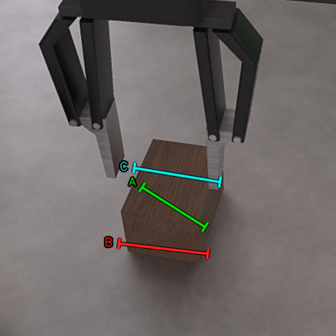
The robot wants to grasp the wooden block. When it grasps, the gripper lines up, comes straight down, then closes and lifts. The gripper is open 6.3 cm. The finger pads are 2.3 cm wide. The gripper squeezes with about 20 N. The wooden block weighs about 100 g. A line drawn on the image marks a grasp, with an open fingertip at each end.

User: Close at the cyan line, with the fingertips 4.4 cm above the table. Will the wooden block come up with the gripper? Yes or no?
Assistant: No
